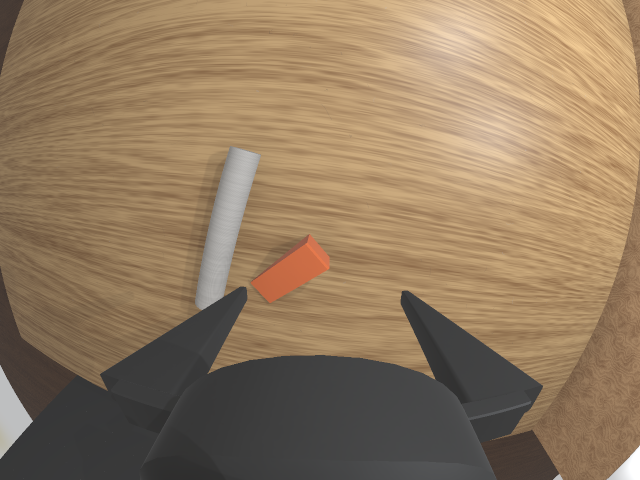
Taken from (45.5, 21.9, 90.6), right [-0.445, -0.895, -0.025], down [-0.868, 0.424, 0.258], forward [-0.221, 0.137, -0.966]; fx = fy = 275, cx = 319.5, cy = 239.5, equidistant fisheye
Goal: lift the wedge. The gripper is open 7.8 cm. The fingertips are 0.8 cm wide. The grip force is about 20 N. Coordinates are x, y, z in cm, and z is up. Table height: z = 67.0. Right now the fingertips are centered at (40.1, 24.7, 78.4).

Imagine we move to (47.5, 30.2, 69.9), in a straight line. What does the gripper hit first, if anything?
Nothing

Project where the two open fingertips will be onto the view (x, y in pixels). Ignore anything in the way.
(179, 196) and (268, 195)

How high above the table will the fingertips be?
2.9 cm

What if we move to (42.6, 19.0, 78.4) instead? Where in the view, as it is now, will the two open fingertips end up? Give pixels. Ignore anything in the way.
(325, 197) and (482, 205)

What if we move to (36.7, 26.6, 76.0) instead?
(260, 329) and (382, 333)

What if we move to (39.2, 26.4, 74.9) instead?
(246, 289) and (367, 293)

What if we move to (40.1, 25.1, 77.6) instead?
(245, 289) and (390, 293)
